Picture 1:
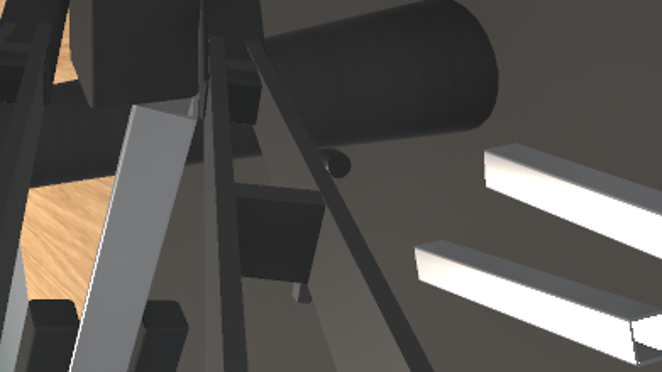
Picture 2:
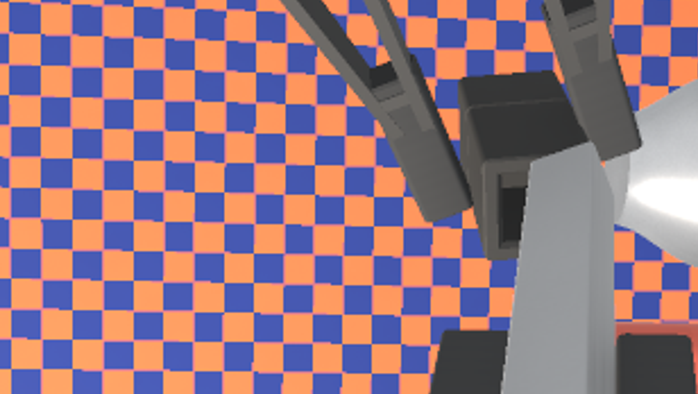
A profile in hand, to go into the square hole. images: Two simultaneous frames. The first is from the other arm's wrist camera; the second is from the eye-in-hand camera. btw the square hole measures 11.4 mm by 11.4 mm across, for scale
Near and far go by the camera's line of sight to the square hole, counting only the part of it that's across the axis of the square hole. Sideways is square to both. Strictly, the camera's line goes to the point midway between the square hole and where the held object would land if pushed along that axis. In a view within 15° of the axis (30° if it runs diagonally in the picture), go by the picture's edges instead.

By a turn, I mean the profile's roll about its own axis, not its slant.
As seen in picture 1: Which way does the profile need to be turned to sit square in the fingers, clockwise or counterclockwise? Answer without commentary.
Counterclockwise
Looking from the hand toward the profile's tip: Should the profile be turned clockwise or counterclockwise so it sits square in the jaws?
Clockwise
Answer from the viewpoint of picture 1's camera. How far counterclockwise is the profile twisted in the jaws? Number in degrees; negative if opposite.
-21
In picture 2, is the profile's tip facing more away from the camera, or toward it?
Away
